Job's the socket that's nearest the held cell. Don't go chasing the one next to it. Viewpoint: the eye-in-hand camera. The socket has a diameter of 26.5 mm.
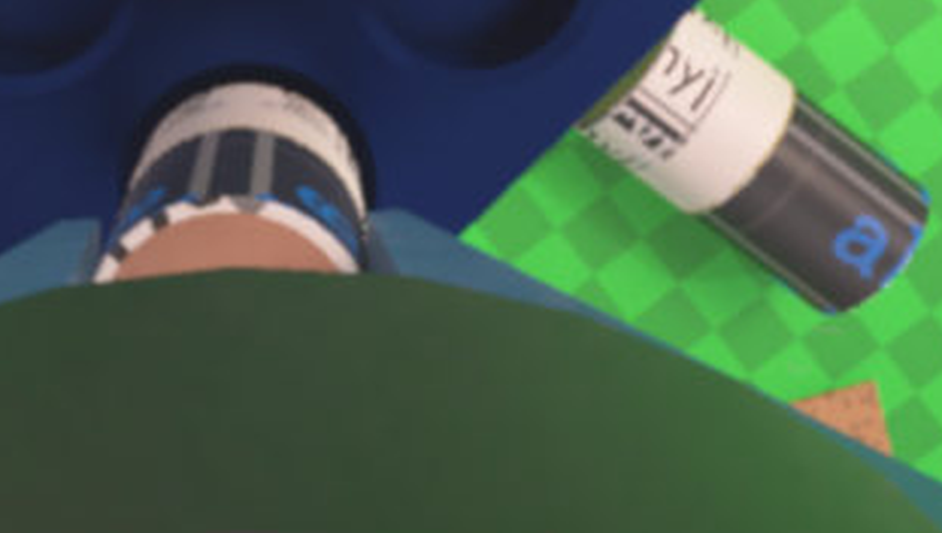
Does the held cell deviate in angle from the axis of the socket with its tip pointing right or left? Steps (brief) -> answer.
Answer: Tip at [247, 193]
20 mm back along its center line: [241, 242]
If it were straight, that would be at [251, 239]
The difference has a component of 9.5 px left
At about 9.53 px/mm, that's 9.5 / 9.53 = 1.0 mm
Its back end leans asin(1.0 / 20) = 3° that way, so its tip points right
So: right
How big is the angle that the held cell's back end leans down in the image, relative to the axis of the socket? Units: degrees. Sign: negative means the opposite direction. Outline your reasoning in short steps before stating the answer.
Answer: Tip at [247, 193]
20 mm back along its center line: [241, 242]
If it were straight, that would be at [251, 239]
The difference has a component of 3.6 px down in the image
At about 9.27 px/mm, that's 3.6 / 9.27 = 0.4 mm
Its back end leans asin(0.4 / 20) = 1° that way, so its tip points up in the image
So: 1
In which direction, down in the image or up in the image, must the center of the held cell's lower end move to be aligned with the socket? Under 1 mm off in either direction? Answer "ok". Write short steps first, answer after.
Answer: Tip at [247, 193], socket at [247, 190]
Gap along the axis ≈ 0.8 mm
Pushed straight in, it lands at [247, 192]
Its miss has a component of 1.5 px down in the image
Scale that way ≈ 8.33 px/mm
Offset = 1.5 / 8.33 = 0.2 mm
So: ok
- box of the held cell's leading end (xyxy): [137, 85, 358, 299]
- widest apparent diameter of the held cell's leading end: 222 px
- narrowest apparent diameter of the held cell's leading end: 214 px
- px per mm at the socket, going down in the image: 8.3
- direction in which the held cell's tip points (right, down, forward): [0.03, -0.16, 0.99]
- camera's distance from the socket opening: 19.7 cm
